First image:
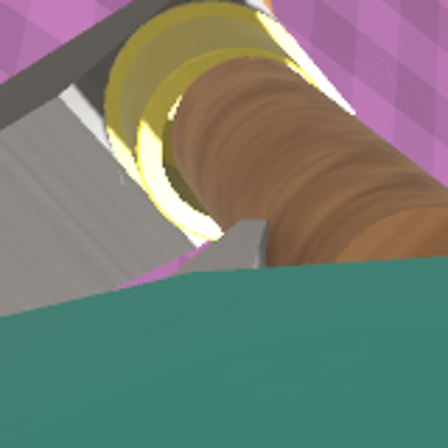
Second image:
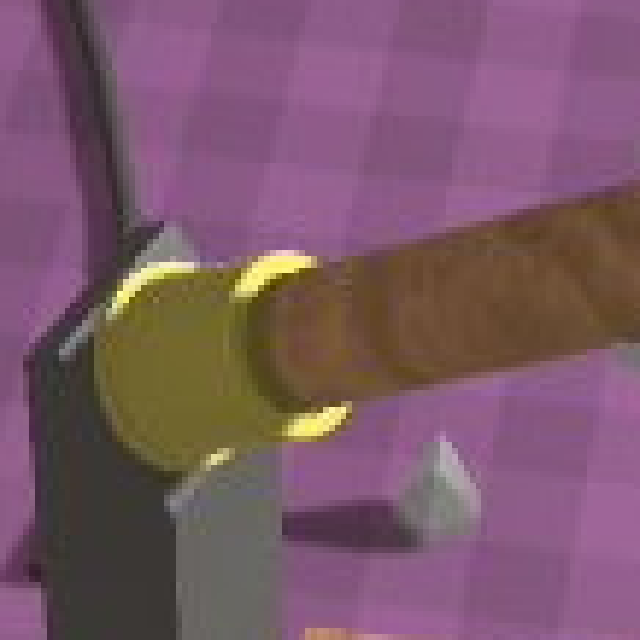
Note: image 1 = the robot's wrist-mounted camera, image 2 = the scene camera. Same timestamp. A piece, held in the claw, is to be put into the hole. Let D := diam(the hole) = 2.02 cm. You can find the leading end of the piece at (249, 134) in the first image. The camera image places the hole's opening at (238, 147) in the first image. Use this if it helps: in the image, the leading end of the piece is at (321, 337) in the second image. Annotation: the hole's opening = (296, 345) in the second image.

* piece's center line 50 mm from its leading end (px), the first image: (351, 240)
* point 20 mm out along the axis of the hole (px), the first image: (264, 187)
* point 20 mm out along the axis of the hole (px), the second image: (400, 326)
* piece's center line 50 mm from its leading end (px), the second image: (593, 271)
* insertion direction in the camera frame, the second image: [-0.67, 0.03, 0.74]
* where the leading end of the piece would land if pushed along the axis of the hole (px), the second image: (276, 345)
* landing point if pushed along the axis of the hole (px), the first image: (237, 118)
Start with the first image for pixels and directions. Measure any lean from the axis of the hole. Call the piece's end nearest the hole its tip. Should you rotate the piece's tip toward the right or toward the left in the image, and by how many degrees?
Toward the right, 2°
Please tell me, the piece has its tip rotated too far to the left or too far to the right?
Too far to the left.
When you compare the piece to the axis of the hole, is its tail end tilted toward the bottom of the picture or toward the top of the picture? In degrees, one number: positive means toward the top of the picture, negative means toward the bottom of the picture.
1
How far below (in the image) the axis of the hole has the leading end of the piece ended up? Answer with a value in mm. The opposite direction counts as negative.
-3.9
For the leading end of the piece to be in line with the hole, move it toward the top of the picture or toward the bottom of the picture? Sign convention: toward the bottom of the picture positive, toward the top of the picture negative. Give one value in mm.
3.9
